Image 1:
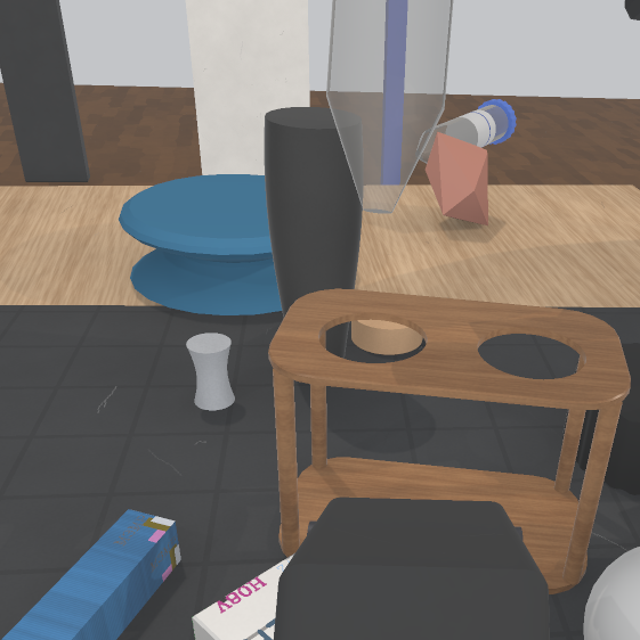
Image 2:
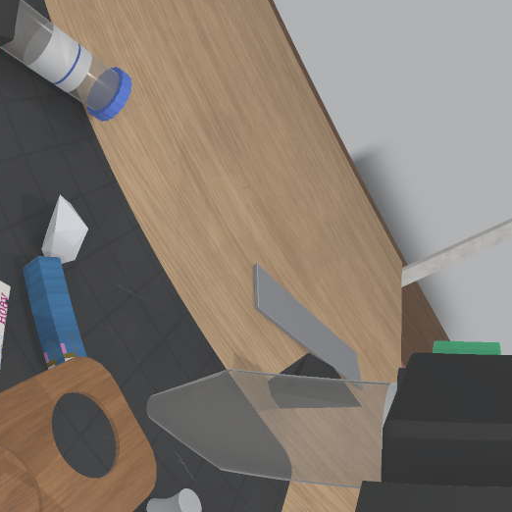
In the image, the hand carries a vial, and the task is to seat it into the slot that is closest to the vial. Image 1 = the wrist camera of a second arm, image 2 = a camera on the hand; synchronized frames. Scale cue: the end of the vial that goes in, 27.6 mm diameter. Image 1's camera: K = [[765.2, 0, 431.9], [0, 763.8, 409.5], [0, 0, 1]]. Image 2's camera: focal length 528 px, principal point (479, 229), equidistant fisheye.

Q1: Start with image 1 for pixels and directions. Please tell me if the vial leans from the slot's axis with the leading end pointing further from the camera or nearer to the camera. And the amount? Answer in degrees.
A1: nearer, 26°
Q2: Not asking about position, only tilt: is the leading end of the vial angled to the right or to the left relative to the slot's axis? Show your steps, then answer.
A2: Leading end at (377, 211)
30 mm back along its center line: (387, 80)
If it were straight, that would be at (381, 75)
The difference has a component of 6.3 px to the right
At about 4.47 px/mm, that's 6.3 / 4.47 = 1.4 mm
Its rear end leans asin(1.4 / 30) = 3° that way, so its leading end points to the left
Answer: left
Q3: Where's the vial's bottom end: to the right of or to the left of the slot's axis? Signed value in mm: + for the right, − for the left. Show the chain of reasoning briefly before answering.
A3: Leading end at (377, 211), slot at (373, 336)
Gap along the axis ≈ 33.6 mm
Pushed straight in, it lands at (374, 336)
Its miss has a component of 1.0 px to the right
Scale that way ≈ 3.84 px/mm
Offset = 1.0 / 3.84 = 0.3 mm
Answer: 0.3
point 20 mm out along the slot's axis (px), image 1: (375, 264)
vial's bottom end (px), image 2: (152, 407)
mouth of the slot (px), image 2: (87, 434)
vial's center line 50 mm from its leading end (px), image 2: (318, 430)
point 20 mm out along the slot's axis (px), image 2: (124, 418)
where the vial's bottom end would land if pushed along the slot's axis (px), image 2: (86, 434)
